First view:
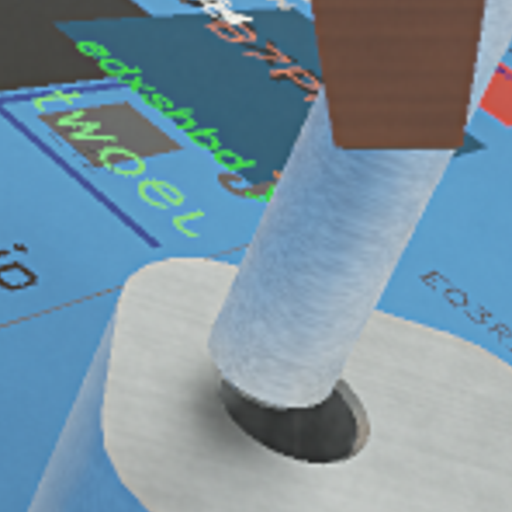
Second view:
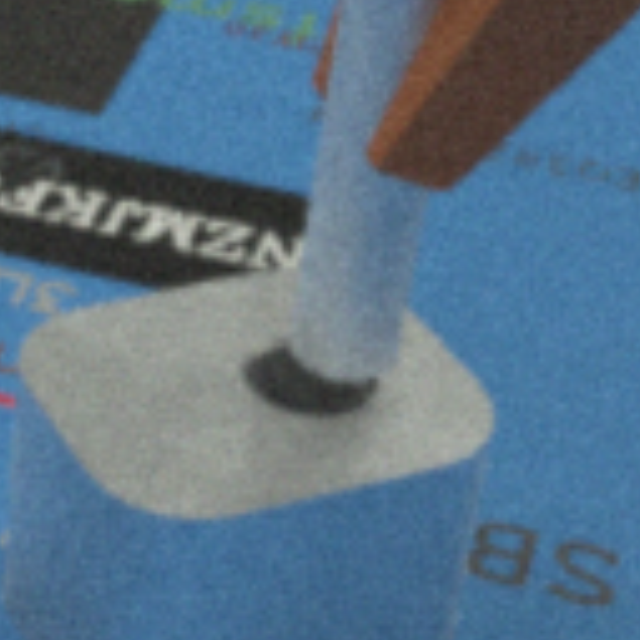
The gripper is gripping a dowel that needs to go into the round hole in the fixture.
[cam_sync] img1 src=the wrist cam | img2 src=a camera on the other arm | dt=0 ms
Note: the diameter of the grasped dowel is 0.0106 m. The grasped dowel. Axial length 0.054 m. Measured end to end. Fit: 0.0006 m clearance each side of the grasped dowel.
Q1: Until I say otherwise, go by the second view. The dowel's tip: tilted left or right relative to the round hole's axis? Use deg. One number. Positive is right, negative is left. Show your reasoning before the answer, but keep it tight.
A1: Tip at (341, 361)
30 mm back along its center line: (386, 97)
If it were straight, that would be at (381, 96)
The difference has a component of 4.8 px right
At about 11.07 px/mm, that's 4.8 / 11.07 = 0.4 mm
Its top leans asin(0.4 / 30) = 1° that way, so its tip points left
Answer: -1

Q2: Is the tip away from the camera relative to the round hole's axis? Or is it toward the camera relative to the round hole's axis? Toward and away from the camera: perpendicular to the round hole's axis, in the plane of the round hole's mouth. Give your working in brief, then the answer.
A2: The second view: tip at (341, 361), round hole at (309, 374)
The first view: tip at (264, 376), round hole at (293, 401)
Let g be the gap along the axis, d the offset away from the second view's camera, and s the offset to the right in the second view
s ≈ 2.8 mm
In the second view it looks 1.7 mm out along the axis: 0.81 g + 0.58 d = 1.7
In the first view it looks 0.7 mm out along the axis: 0.82 g - 0.56 d + 0.14 s = 0.7
Solving: g = 1.2 mm, d = 1.2 mm
Answer: away

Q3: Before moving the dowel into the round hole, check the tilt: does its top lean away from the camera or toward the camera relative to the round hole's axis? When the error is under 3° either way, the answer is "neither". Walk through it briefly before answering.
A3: If it were straight, the dowel would be seen about 55° from end-on
It's seen about 55° from end-on
Its top leans 55 - 55 = 0°
Answer: neither

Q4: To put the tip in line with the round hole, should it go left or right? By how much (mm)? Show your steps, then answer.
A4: Tip at (341, 361), round hole at (309, 374)
Gap along the axis ≈ 1.2 mm
Pushed straight in, it lands at (339, 371)
Its miss has a component of 29.0 px right
Scale that way ≈ 10.34 px/mm
Offset = 29.0 / 10.34 = 2.8 mm
Answer: left, 2.8 mm
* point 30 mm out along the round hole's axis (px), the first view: (458, 85)
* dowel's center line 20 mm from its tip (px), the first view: (364, 167)
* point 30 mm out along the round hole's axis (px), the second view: (347, 110)
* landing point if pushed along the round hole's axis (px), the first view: (258, 387)

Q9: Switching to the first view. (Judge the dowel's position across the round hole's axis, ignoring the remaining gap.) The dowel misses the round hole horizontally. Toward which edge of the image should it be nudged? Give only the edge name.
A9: right

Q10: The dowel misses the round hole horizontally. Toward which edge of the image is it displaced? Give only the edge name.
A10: left
